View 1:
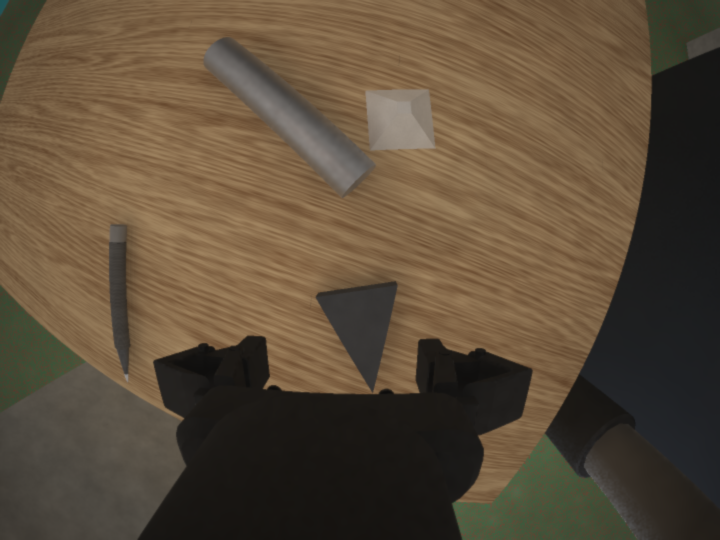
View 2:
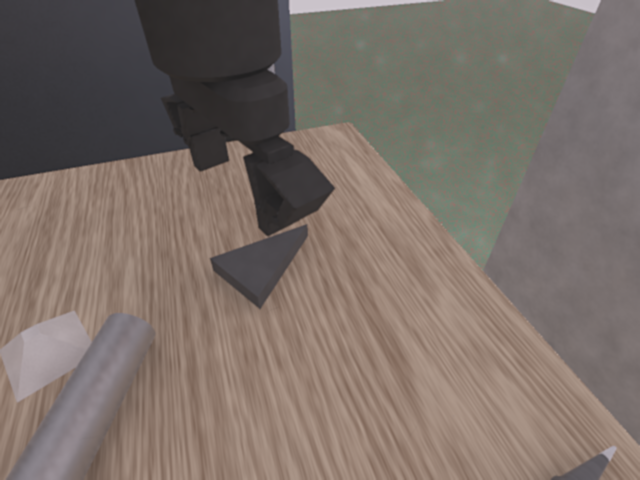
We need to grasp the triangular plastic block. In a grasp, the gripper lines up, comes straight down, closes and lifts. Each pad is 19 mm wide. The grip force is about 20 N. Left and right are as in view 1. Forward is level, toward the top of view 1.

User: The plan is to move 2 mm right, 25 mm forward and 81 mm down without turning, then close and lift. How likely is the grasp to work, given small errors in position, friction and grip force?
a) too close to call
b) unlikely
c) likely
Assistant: a

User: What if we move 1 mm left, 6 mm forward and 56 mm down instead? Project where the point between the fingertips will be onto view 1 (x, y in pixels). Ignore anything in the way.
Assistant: (346, 313)

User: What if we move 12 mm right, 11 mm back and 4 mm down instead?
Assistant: (367, 378)

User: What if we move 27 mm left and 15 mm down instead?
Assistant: (289, 346)

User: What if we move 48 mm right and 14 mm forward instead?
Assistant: (447, 330)

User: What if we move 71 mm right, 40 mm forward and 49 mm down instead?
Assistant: (465, 260)

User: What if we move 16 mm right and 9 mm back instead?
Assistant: (375, 378)

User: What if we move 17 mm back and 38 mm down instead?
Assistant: (346, 360)
